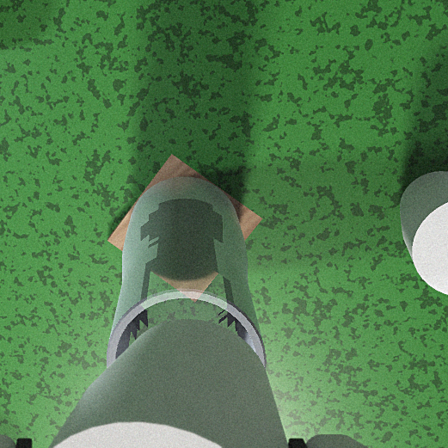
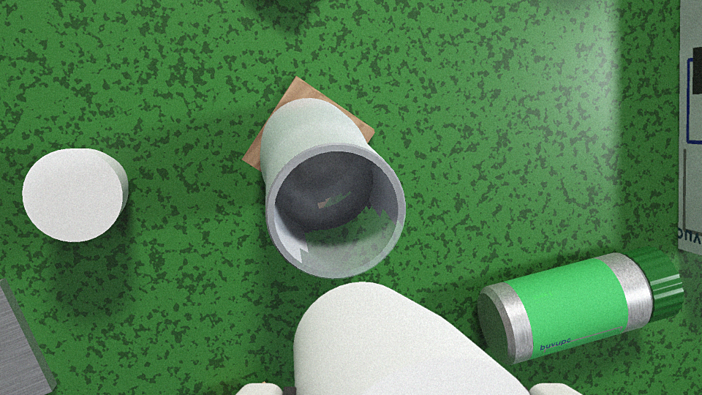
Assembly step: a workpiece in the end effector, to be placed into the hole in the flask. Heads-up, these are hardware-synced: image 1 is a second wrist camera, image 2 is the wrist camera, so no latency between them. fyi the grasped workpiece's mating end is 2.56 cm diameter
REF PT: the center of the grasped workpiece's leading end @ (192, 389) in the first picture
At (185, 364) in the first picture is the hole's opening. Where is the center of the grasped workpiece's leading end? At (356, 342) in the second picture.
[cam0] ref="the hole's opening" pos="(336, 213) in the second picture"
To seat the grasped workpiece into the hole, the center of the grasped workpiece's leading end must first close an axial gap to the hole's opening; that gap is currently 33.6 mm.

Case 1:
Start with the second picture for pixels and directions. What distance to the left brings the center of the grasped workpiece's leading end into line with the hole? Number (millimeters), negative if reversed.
-4.4

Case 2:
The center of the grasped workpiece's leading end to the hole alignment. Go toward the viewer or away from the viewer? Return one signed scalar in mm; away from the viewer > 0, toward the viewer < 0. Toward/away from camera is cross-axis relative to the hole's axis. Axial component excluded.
-11.9

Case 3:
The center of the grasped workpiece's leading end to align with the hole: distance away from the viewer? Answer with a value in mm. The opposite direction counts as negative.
-11.9

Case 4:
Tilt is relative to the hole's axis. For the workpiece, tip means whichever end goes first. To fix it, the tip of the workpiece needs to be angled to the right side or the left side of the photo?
It needs to be angled to the right side.

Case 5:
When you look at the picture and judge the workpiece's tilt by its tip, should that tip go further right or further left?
The tip should go further right.
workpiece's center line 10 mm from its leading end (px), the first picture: (183, 427)
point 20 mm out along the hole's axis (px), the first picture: (185, 420)
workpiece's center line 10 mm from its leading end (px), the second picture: (375, 372)
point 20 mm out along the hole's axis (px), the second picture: (348, 241)
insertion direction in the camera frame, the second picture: [-0.12, -0.23, 0.97]
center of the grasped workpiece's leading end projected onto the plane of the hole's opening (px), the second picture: (334, 270)
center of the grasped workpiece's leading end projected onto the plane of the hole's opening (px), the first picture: (190, 300)
